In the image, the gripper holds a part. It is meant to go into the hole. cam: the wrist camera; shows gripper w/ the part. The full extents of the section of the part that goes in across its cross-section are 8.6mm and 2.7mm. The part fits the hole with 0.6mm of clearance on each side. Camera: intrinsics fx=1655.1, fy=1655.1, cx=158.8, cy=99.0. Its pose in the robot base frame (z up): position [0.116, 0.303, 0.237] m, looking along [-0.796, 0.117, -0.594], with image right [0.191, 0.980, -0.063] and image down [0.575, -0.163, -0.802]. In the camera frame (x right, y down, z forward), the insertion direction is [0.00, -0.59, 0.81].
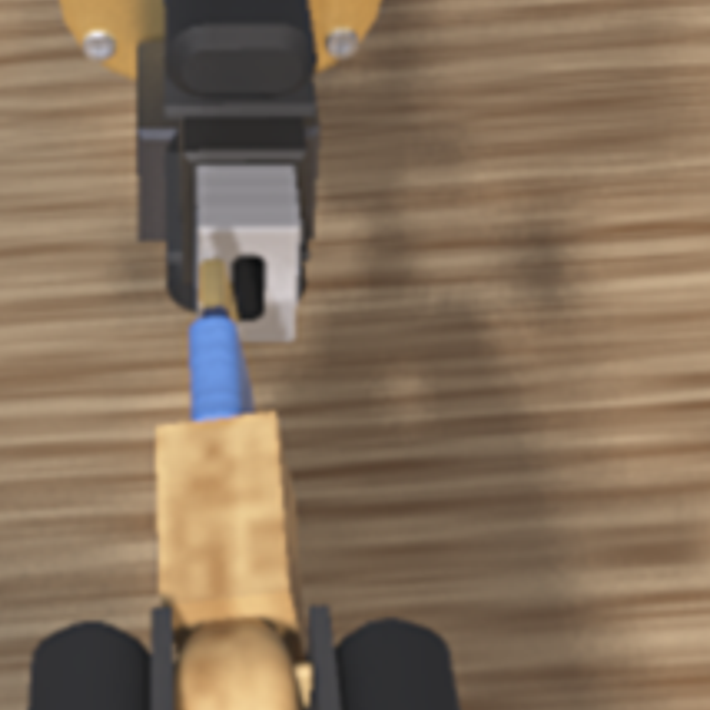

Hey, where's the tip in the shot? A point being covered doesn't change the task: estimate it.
[217, 285]

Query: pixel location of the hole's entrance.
[248, 288]

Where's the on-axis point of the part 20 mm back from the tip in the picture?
[226, 455]

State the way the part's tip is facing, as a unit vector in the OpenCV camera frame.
[-0.01, -0.67, 0.74]

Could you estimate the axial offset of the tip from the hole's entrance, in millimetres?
11

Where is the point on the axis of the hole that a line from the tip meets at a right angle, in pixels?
[253, 360]

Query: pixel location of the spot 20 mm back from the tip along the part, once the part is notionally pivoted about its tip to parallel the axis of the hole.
[224, 439]

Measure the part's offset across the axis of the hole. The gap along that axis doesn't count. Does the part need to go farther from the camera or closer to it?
Farther from the camera, by 10 mm.

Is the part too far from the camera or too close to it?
Too close to the camera, by 10 mm.

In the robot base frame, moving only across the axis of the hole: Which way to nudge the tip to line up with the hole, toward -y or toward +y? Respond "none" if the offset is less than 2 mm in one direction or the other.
+y

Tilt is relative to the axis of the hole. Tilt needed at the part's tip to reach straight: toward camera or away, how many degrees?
Away, 6°

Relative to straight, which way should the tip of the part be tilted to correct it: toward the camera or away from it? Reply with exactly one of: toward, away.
away

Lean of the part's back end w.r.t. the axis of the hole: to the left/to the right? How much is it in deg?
0 deg

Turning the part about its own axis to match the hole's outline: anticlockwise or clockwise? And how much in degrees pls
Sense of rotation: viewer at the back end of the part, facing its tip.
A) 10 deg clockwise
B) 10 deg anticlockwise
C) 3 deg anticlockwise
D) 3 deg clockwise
A

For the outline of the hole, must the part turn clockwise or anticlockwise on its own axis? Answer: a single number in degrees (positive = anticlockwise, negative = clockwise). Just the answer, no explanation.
-10

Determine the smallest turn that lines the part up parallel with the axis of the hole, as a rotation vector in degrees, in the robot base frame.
[-1, -6, 0]

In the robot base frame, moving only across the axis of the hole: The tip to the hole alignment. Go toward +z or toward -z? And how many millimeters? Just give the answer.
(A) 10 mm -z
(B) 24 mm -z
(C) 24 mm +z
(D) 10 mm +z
A

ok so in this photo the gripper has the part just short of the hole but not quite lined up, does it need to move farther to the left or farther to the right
farther to the right

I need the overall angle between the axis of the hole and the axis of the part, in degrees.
6
